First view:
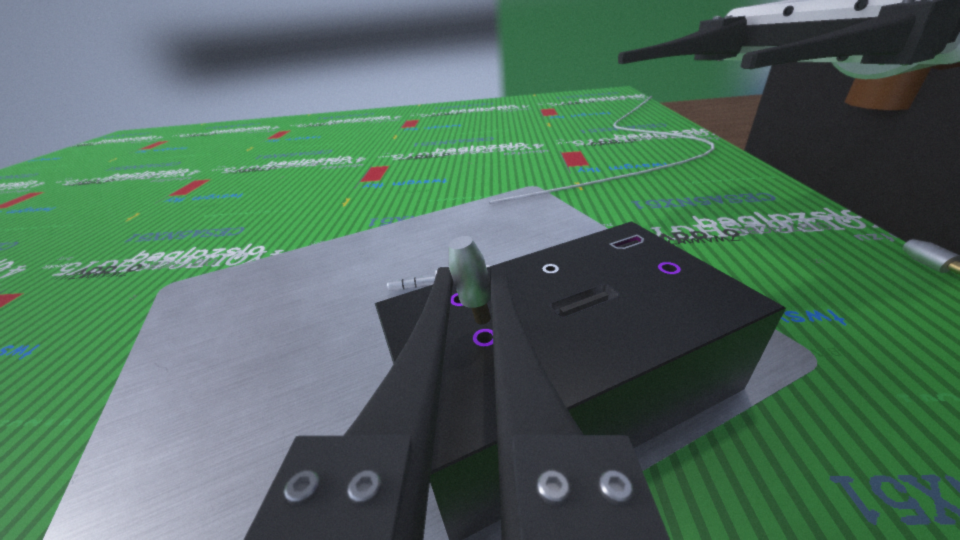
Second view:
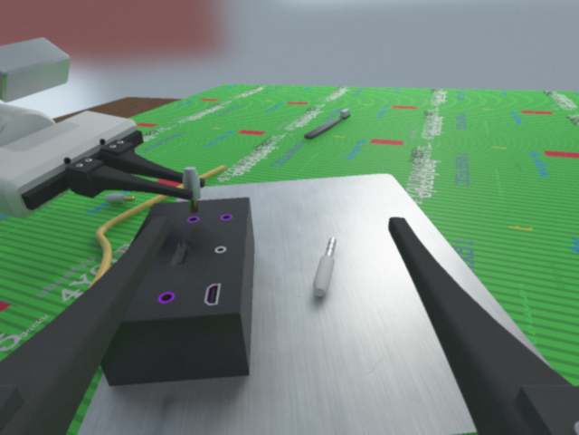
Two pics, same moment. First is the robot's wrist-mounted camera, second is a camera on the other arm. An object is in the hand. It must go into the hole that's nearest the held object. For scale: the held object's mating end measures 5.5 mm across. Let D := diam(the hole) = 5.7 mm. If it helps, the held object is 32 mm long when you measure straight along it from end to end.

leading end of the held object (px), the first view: [483, 320]
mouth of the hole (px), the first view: [484, 337]
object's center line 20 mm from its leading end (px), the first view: [470, 274]
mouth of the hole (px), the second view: [193, 219]
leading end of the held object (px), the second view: [194, 212]
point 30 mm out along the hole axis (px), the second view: [185, 180]
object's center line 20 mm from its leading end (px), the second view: [191, 185]
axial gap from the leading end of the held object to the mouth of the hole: 5.9 mm
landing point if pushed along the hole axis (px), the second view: [195, 219]
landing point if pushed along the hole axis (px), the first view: [484, 332]
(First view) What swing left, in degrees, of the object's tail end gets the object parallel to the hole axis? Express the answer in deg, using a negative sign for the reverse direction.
-7.8
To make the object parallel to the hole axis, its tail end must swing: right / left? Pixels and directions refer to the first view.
right
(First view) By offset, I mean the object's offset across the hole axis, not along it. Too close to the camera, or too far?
Too far.
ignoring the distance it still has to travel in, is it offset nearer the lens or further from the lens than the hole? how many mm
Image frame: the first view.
further from the lens, 2.1 mm
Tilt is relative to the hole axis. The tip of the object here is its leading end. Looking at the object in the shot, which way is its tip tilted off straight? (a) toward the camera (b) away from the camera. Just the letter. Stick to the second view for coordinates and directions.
a
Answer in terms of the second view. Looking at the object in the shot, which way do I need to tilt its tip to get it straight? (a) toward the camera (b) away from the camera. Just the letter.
b
